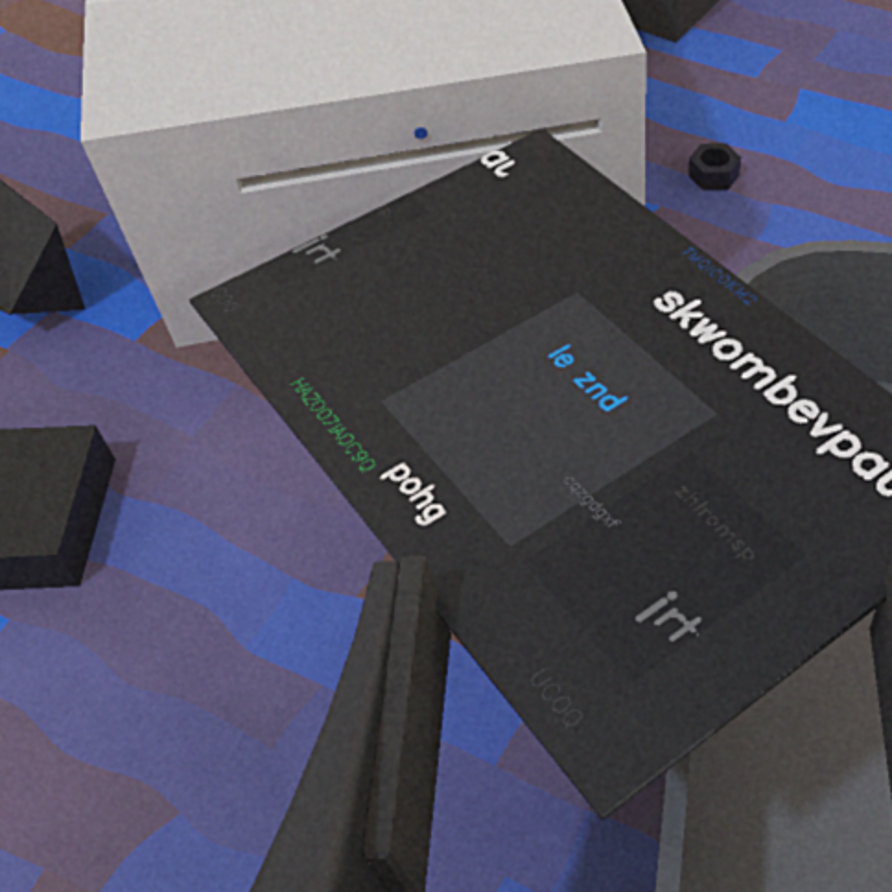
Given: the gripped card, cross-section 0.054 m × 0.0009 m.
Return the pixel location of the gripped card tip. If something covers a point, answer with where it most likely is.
[376, 209]
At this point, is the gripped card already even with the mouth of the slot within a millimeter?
No
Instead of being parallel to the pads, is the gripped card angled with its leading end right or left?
Left
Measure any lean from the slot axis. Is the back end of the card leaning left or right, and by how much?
Right, 23°
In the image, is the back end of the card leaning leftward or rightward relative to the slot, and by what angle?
Rightward, 23°
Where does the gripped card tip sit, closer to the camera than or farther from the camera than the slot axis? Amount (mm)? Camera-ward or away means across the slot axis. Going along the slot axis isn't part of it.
9.6 mm closer
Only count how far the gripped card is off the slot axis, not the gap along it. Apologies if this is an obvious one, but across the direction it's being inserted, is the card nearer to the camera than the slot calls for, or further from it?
nearer
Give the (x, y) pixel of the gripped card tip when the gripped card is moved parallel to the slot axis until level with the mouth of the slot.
[356, 111]
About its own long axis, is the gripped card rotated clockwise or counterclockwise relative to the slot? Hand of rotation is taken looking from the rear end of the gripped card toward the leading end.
Counterclockwise
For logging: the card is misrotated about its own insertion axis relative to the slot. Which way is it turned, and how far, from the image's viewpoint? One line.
counterclockwise 2 degrees
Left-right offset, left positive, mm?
8.3 mm
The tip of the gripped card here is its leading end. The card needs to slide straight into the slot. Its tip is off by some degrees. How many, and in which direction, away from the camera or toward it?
3 degrees, away from the camera.
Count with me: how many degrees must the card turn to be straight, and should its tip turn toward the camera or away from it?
3 degrees, toward the camera.
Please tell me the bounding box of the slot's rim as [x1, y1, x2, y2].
[244, 121, 595, 189]
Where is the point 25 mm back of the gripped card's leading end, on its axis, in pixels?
[478, 306]
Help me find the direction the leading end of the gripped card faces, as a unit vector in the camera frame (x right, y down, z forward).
[-0.62, -0.58, 0.53]
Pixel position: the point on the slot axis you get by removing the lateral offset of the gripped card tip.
[449, 251]
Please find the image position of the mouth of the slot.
[424, 154]
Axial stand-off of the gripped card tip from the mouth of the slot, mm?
22.3 mm
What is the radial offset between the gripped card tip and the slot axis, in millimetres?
12.7
